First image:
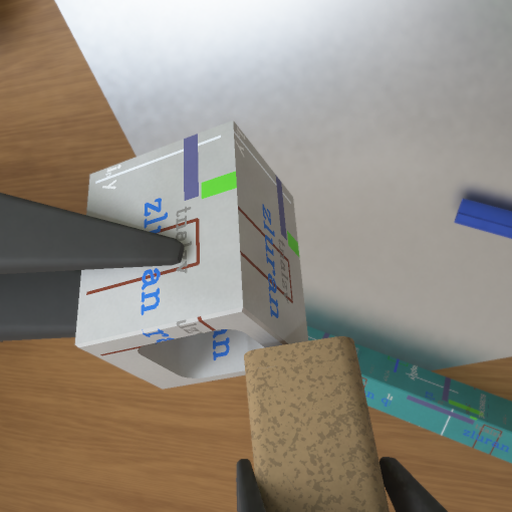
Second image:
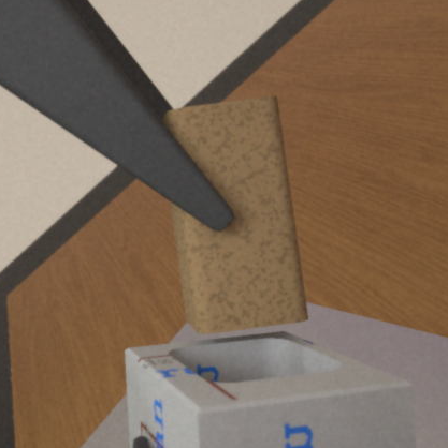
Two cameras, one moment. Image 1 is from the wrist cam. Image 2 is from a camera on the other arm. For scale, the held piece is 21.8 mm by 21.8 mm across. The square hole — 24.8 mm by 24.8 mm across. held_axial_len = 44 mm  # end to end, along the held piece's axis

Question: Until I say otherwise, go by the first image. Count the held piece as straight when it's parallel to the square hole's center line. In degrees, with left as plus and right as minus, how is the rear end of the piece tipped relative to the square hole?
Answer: -2°

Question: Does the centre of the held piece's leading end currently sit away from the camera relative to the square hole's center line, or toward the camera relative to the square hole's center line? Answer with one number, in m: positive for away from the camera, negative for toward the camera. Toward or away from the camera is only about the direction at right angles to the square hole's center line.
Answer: 0.000

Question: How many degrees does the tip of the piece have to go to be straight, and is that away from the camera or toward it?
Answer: 5°, toward the camera

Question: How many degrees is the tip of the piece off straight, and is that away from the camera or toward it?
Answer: 5°, away from the camera

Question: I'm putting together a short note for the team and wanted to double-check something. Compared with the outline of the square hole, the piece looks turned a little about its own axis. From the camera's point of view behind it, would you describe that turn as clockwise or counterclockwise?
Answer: Clockwise

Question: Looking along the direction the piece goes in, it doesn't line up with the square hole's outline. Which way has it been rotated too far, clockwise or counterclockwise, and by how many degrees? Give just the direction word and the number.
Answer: clockwise 13

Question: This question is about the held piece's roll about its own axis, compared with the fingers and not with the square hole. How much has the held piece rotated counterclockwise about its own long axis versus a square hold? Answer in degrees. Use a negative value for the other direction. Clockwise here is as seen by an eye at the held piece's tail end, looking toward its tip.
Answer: 19
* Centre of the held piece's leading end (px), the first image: [303, 364]
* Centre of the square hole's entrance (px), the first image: [209, 356]
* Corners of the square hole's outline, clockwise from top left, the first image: [129, 348], [235, 325], [285, 363], [187, 380]
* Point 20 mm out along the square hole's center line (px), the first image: [211, 452]
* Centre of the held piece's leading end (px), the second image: [243, 319]
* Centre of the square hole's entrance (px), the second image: [250, 358]
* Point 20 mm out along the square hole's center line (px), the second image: [244, 246]
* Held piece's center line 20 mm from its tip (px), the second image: [230, 223]
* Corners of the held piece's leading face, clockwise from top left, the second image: [184, 318], [282, 306], [312, 320], [198, 335]
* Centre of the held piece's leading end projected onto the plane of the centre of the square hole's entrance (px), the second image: [244, 333]
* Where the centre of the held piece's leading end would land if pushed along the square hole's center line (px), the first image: [302, 352]

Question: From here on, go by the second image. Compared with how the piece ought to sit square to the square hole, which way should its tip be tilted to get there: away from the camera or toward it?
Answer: Away from the camera

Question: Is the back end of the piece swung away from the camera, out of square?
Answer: Yes
